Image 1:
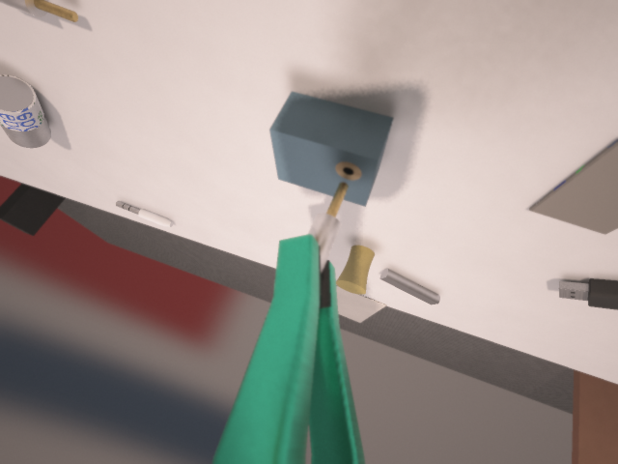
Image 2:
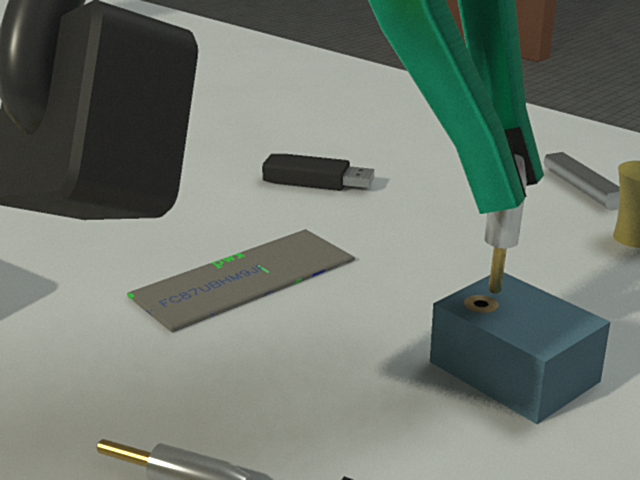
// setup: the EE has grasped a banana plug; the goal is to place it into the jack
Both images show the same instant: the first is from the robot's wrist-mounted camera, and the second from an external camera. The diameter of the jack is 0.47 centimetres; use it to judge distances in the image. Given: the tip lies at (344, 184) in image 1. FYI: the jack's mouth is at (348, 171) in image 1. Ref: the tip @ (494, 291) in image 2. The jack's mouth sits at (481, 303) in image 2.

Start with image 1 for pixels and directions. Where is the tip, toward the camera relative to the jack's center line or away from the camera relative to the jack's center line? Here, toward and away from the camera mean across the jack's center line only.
Away

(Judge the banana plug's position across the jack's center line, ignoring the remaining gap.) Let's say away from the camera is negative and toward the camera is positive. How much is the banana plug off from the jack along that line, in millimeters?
-5.7 mm
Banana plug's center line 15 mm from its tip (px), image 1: (331, 214)
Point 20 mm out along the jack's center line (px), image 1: (331, 212)
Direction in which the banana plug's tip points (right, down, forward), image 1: [0.38, -0.84, 0.39]
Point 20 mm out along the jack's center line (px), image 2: (486, 246)
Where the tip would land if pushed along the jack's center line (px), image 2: (493, 298)
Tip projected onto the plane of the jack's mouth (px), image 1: (346, 179)

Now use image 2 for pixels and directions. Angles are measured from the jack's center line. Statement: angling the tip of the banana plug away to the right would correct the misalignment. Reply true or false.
true

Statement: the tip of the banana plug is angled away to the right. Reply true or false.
false
